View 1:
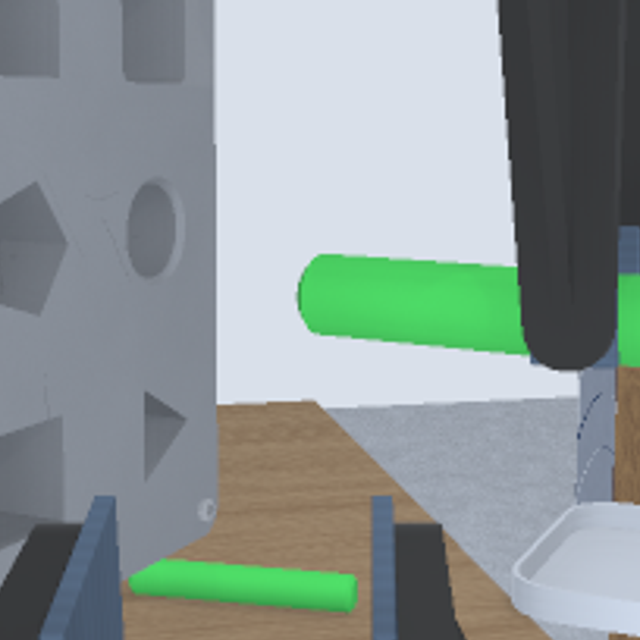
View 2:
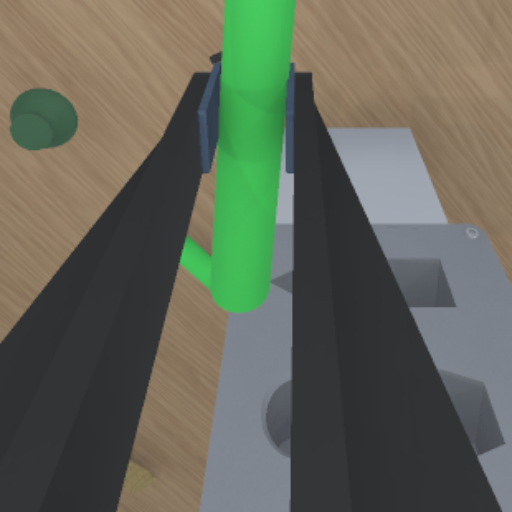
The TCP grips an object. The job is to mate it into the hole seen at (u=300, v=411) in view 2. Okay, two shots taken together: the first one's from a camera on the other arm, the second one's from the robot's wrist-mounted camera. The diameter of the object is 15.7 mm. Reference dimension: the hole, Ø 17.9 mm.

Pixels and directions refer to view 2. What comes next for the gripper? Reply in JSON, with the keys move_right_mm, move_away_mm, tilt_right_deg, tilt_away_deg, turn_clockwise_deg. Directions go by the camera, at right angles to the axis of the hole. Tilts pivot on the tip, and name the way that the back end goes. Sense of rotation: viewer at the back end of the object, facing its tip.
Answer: {"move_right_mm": 15.3, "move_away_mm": -13.5, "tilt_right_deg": -5, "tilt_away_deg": 0, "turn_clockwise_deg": 0}
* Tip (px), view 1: (312, 293)
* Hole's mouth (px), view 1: (157, 231)
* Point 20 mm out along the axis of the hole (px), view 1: (250, 235)
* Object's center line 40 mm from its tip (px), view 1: (504, 309)
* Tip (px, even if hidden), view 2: (239, 291)
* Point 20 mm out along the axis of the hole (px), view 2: (301, 351)
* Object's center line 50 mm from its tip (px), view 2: (251, 125)
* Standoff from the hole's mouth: 25 mm
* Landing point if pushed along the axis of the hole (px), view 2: (242, 362)
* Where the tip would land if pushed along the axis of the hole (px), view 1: (201, 285)
